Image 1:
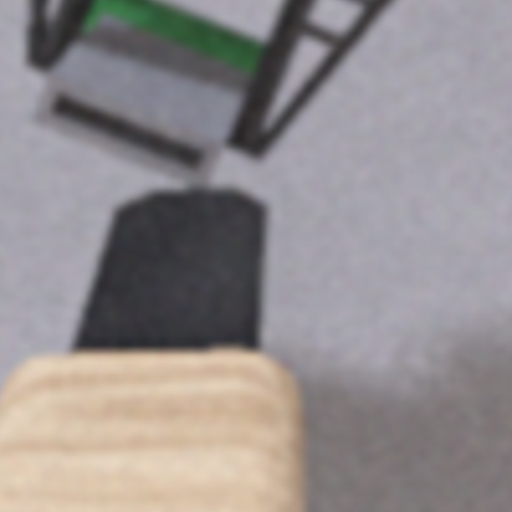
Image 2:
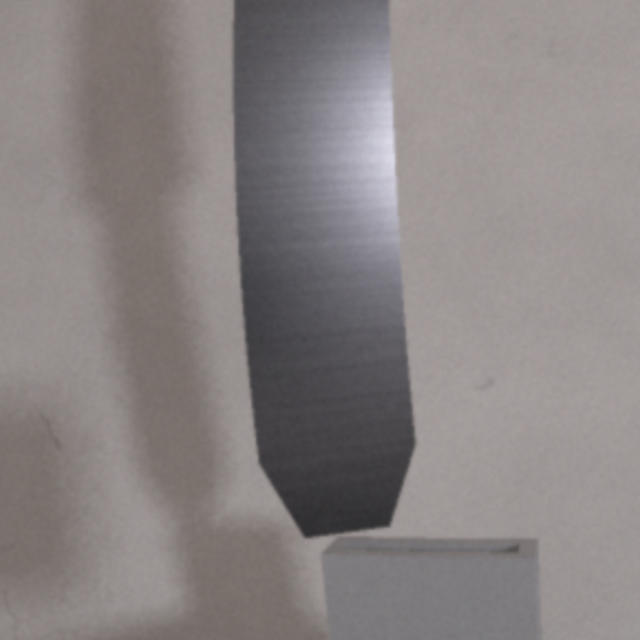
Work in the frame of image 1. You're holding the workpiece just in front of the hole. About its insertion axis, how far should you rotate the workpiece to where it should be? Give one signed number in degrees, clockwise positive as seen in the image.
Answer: +23°

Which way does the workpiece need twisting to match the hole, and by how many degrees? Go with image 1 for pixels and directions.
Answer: Clockwise, 23°

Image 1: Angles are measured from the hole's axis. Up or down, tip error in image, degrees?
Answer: Up 2°

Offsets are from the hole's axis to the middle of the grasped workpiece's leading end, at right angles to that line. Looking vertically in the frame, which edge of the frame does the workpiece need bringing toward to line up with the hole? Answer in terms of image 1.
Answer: The top edge

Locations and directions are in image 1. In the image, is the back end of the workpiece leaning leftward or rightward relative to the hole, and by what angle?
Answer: Rightward, 3°

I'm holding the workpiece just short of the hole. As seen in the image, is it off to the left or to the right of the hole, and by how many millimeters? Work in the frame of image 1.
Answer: To the right, 7 mm
